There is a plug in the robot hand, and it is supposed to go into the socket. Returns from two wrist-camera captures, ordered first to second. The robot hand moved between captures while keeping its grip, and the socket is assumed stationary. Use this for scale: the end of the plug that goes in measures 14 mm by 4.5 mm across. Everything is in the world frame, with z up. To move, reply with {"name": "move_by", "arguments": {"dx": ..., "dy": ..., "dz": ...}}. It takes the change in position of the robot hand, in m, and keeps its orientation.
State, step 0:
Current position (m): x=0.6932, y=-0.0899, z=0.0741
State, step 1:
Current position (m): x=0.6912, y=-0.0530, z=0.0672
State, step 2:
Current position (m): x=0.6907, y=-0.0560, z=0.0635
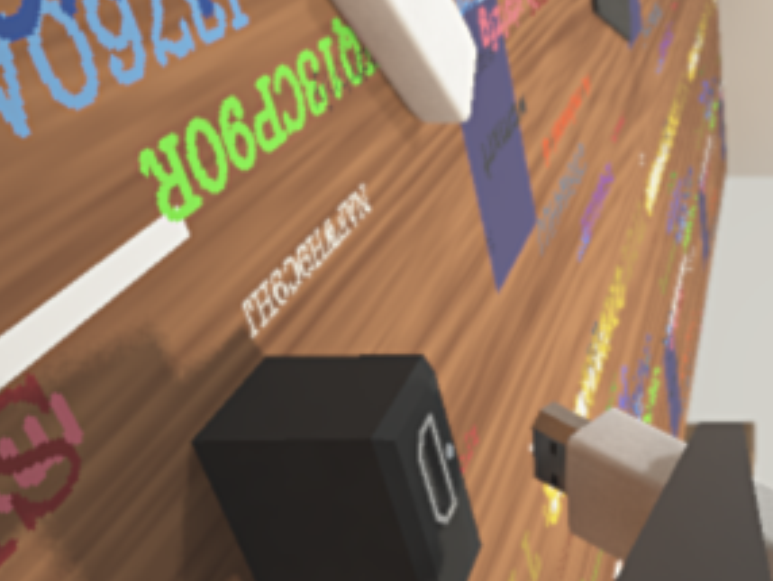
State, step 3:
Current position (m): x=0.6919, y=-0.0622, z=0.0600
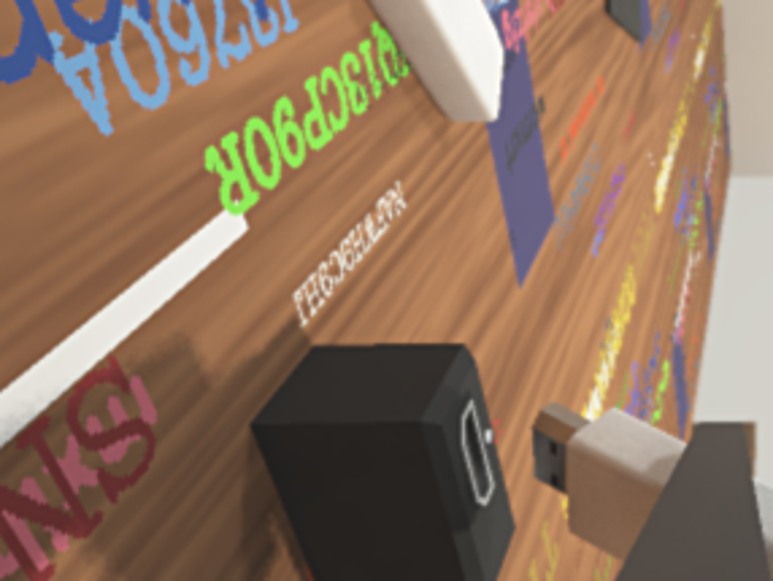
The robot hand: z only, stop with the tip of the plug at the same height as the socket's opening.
{"name": "move_by", "arguments": {"dx": 0.0000, "dy": 0.0000, "dz": -0.0089}}
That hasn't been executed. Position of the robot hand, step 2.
x=0.6907, y=-0.0560, z=0.0635
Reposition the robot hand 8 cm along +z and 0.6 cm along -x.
{"name": "move_by", "arguments": {"dx": -0.0060, "dy": 0.0000, "dz": 0.0800}}
